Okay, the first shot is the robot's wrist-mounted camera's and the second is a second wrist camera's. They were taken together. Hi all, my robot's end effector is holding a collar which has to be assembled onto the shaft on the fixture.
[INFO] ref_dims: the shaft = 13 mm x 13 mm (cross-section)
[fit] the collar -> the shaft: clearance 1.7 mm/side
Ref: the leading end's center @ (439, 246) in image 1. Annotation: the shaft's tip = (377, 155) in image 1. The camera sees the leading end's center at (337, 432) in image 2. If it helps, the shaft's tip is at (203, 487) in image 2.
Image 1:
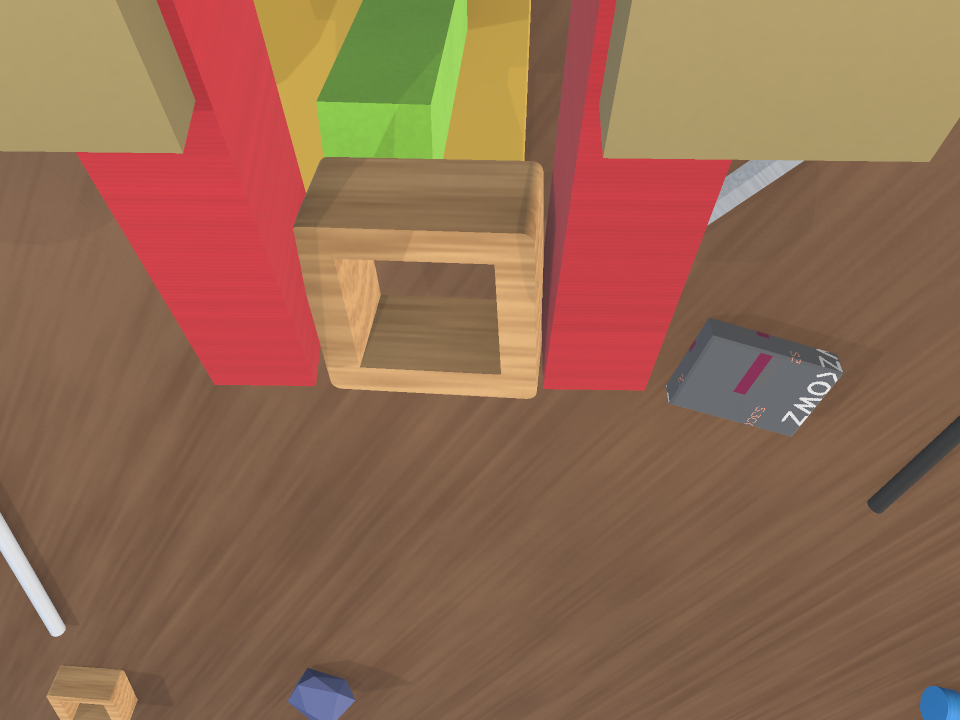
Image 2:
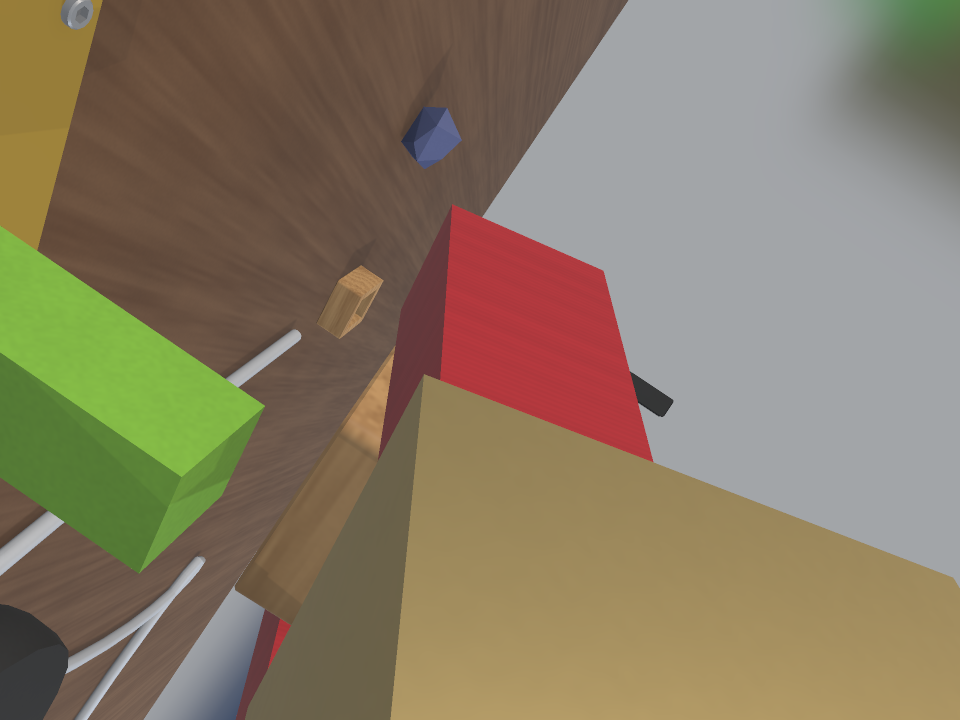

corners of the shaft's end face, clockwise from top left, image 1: (316, 101), (430, 104), (434, 205), (329, 201)
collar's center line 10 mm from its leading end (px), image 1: (425, 305)
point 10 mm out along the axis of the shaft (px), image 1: (364, 199)
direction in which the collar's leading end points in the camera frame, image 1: [0.12, -0.73, 0.67]
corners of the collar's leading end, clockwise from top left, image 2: (436, 285), (334, 439), (229, 593), (342, 422)
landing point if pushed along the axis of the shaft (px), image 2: (276, 391)
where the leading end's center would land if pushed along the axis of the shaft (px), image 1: (444, 213)
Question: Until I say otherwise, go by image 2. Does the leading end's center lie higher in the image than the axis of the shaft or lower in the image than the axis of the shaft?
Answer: higher
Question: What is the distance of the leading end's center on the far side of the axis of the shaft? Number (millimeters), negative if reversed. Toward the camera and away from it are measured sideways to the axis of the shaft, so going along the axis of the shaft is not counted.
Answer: 0.3
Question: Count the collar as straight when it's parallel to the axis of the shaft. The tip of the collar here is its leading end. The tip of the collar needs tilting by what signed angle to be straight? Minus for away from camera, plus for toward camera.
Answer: -6.7°
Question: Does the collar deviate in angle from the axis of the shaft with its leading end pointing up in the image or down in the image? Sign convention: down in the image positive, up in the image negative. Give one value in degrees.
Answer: 1.5
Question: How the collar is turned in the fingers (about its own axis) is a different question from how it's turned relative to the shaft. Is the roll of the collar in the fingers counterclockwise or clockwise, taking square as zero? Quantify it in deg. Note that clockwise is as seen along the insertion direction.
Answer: 3.6° counterclockwise
